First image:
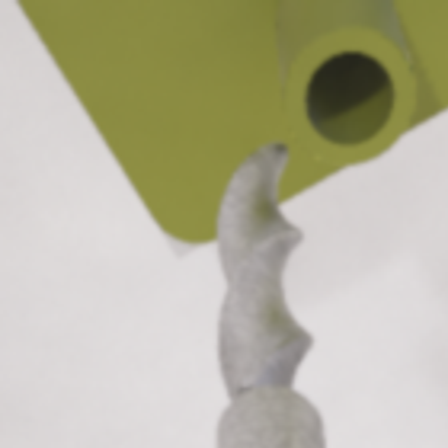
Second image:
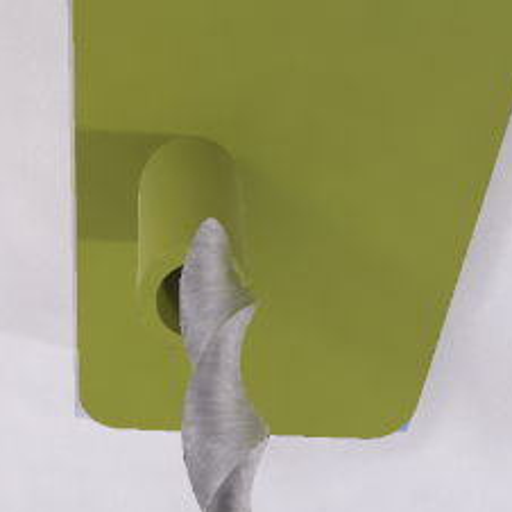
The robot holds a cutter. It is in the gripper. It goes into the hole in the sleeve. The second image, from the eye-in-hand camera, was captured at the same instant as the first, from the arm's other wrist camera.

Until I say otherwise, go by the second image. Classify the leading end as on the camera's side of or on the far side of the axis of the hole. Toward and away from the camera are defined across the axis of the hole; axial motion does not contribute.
Camera's side
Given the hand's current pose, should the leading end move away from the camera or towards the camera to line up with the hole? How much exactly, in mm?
14.5 mm away
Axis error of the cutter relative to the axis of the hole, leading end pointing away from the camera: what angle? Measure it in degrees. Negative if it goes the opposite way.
0
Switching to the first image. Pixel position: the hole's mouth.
(349, 99)
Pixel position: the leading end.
(257, 174)
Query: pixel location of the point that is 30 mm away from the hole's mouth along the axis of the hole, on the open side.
(365, 179)
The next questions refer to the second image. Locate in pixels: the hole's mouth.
(194, 301)
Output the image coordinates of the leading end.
(215, 255)
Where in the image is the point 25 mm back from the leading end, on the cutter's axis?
(220, 356)
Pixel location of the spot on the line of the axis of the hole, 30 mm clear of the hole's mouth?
(198, 413)
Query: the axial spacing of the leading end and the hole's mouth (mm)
12.5
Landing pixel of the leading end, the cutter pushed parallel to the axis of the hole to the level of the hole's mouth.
(212, 211)
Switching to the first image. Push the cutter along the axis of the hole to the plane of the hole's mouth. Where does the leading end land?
(255, 141)
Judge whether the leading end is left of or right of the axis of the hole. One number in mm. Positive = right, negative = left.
-14.4
